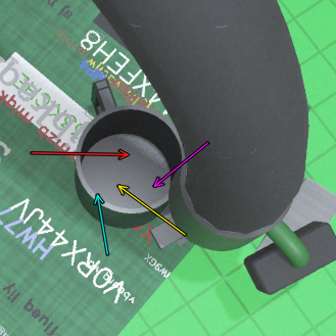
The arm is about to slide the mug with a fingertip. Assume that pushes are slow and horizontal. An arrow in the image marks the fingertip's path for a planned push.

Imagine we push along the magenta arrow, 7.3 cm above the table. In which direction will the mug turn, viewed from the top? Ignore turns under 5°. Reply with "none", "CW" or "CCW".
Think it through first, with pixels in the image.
The push goes from [207, 142] to [154, 186].
In the image, it goes mostly left.
The center of mass is at [124, 164]. Projected to the push's height, it's at [127, 154].
The push's line passes below the center of mass.
Pushing left, below the center of mass, turns it clockwise.
Answer: CW
